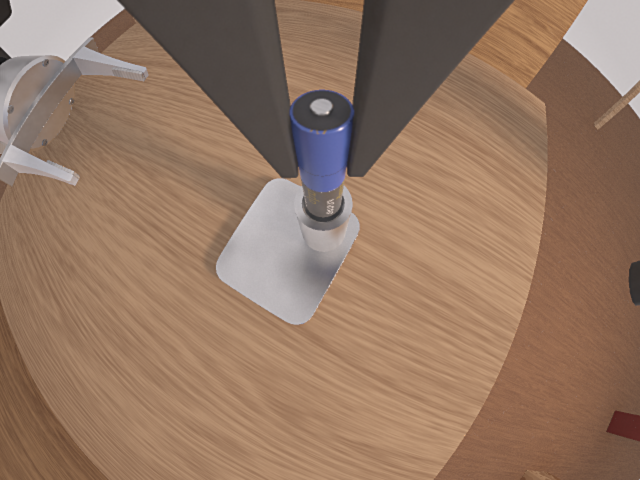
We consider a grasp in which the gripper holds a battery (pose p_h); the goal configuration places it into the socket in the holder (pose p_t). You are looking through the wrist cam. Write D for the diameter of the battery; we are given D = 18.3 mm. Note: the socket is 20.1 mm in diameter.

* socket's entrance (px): (323, 202)
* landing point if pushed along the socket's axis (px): (323, 201)
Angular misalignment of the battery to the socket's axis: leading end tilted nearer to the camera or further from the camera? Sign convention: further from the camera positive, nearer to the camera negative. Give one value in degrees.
0
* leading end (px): (323, 200)
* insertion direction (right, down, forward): [0.01, 0.23, 0.97]
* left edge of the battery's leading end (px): (305, 201)
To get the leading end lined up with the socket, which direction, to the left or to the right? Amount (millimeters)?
0.0 mm
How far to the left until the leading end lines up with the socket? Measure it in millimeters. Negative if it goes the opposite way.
0.0
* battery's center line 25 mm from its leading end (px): (322, 176)
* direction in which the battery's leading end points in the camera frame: [0.01, 0.23, 0.97]
